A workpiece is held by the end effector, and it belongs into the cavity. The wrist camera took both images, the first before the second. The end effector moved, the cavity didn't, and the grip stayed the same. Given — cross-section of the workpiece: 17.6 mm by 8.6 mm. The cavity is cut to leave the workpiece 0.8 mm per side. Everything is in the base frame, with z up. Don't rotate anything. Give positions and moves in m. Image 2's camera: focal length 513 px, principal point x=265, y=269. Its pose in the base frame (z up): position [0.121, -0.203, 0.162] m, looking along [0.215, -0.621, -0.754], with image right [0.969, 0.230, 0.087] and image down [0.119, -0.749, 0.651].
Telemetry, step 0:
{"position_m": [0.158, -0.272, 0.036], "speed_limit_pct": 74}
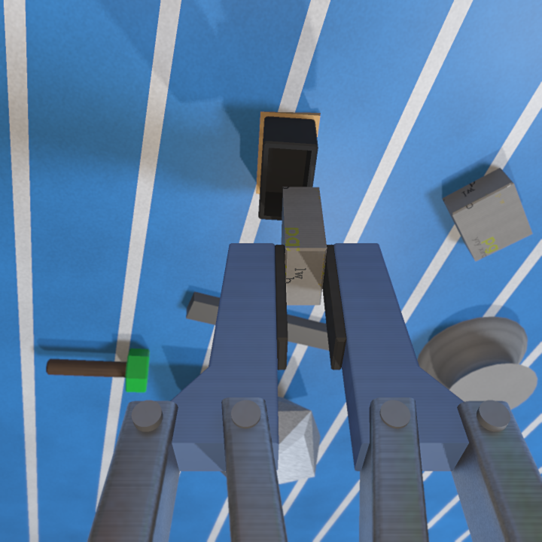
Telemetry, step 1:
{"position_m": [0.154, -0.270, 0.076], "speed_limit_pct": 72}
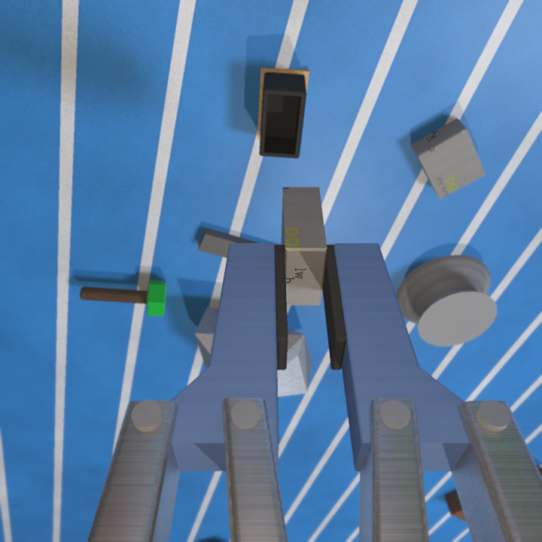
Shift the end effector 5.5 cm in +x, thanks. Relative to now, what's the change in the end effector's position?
[0.055, 0.000, 0.000]
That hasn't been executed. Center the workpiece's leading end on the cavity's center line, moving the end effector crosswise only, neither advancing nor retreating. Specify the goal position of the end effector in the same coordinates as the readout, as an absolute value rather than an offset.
[0.149, -0.268, 0.075]
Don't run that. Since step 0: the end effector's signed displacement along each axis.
[-0.004, 0.002, 0.040]
